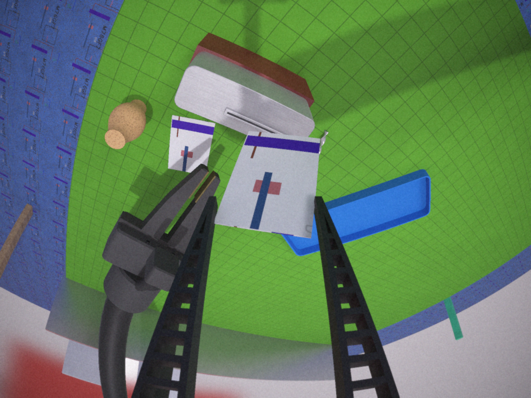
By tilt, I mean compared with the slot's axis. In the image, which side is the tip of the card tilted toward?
Right
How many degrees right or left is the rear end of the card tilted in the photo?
12° left.
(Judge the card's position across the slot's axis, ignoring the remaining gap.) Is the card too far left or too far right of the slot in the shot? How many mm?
Right, 18.6 mm
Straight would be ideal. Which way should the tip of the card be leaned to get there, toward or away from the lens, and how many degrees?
Away from the lens, 4°
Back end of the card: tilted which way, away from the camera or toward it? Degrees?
Away from the camera, 4°
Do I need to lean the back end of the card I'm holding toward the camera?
Yes.
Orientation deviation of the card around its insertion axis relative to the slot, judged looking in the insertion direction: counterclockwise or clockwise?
counterclockwise
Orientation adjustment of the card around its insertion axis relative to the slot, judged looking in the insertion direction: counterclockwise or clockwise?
clockwise
